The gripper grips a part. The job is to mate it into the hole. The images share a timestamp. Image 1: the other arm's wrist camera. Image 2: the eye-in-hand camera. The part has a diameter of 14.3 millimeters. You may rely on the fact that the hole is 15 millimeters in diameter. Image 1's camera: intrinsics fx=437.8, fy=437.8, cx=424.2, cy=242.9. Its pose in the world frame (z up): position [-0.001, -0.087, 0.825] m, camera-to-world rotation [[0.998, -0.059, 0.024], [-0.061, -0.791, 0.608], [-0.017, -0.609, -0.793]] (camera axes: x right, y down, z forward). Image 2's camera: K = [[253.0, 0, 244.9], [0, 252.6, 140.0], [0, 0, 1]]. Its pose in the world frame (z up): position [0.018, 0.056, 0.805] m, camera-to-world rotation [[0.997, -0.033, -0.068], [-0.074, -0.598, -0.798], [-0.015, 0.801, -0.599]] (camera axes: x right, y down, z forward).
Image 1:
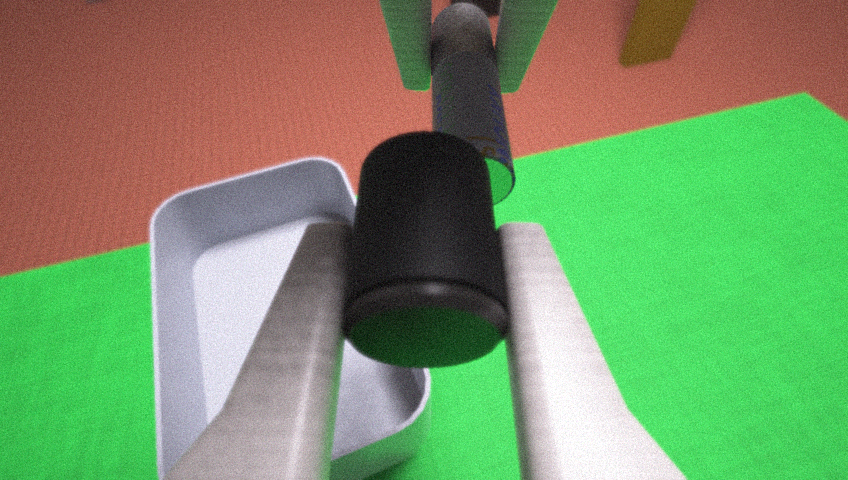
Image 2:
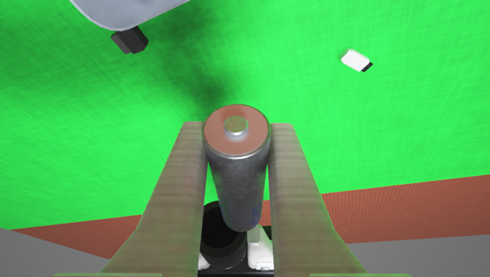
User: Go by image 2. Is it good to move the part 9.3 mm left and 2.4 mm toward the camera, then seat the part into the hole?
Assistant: Yes. It's already straight, so go ahead.
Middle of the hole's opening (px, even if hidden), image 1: [424, 180]
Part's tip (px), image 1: [474, 185]
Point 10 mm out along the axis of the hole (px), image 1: [424, 138]
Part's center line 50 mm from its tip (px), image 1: [460, 32]
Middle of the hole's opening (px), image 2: [218, 226]
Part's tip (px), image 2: [242, 212]
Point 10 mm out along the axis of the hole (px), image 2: [215, 217]
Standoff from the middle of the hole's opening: 2.9 mm
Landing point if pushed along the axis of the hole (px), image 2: [242, 214]
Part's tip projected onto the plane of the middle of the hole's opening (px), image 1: [475, 198]
